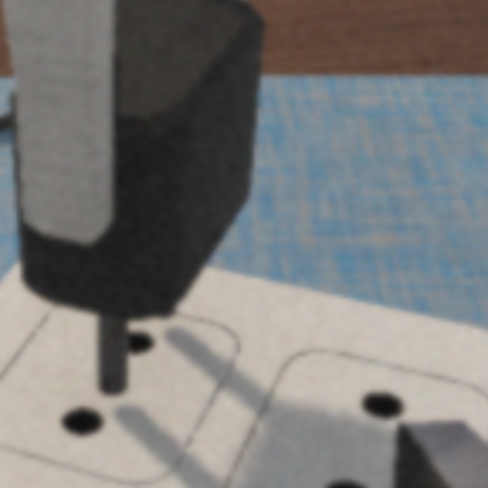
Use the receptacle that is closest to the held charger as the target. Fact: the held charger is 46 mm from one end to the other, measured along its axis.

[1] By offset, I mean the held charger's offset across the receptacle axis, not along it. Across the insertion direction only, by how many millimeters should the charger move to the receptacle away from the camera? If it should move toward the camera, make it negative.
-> -4.5 mm
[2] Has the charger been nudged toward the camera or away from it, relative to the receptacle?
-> Away from it
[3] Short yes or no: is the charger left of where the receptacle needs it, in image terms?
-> No
